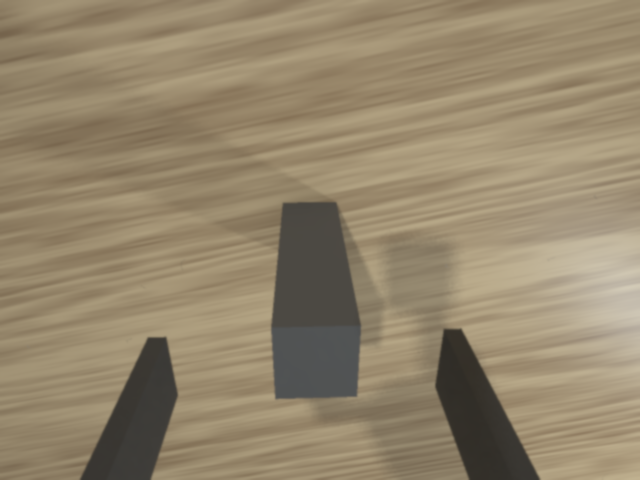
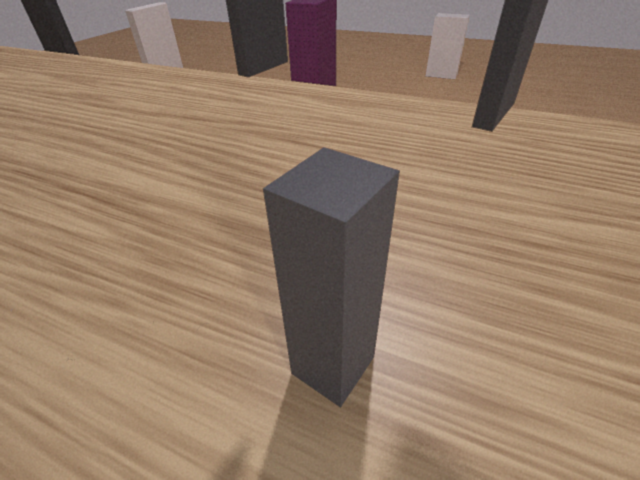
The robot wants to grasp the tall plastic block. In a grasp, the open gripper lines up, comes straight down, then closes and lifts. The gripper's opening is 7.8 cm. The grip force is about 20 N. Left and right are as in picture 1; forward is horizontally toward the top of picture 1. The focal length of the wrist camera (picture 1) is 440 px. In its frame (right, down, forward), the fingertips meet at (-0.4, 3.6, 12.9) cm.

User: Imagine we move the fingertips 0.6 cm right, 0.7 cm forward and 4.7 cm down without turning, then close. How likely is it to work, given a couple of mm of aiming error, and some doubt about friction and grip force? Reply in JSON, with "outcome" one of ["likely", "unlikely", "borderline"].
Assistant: {"outcome": "borderline"}

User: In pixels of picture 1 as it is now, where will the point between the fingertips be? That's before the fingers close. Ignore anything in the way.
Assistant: (321, 262)
